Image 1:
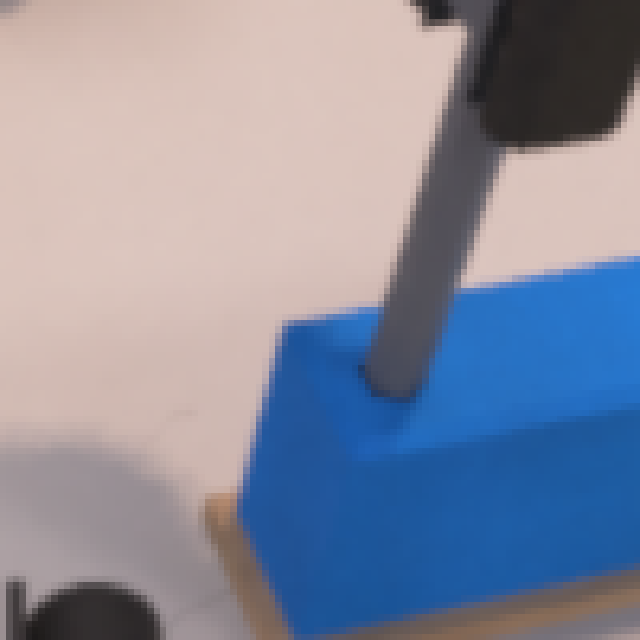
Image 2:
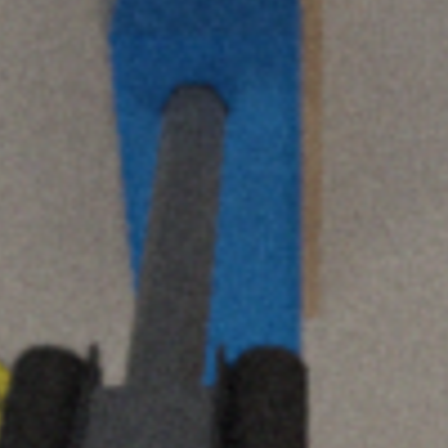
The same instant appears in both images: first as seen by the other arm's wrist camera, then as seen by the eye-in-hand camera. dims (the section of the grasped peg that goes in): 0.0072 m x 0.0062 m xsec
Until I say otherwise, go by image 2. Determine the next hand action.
It's lined up and straight, so guide it straight in.
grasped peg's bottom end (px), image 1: [394, 375]
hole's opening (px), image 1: [392, 375]
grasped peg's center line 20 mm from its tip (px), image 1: [435, 251]
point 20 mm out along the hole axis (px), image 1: [432, 252]
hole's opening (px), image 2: [195, 110]
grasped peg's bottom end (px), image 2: [195, 112]
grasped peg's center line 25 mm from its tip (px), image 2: [179, 244]
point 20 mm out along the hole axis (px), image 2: [183, 212]
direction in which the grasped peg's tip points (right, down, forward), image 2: [0.00, -0.65, 0.76]
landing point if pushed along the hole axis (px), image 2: [195, 111]
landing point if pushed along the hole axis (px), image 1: [394, 376]
